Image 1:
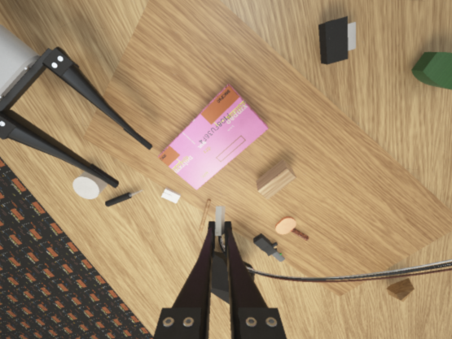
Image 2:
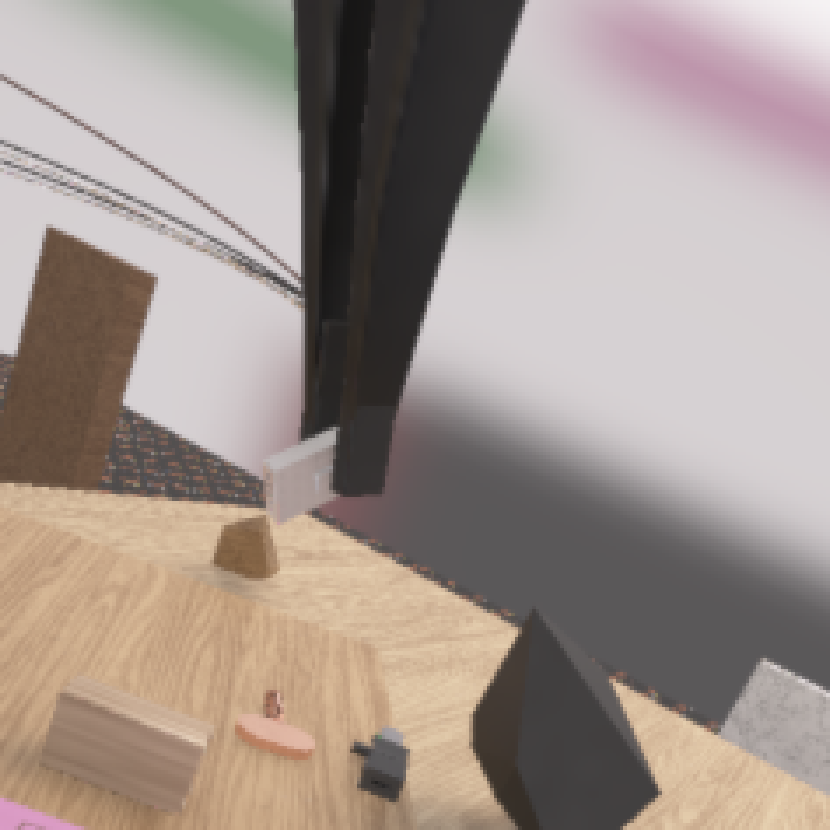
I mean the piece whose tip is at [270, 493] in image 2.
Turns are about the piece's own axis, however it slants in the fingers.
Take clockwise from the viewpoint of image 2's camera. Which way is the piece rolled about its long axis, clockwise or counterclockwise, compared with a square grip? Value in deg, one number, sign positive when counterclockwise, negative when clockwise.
-13

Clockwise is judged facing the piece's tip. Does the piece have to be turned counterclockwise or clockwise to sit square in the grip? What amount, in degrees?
Counterclockwise, 13°

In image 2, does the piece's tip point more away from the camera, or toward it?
Toward

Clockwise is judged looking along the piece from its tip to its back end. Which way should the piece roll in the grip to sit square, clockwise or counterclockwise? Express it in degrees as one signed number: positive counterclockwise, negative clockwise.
13

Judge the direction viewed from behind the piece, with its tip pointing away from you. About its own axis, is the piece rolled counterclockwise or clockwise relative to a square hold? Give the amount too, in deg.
Counterclockwise, 13°
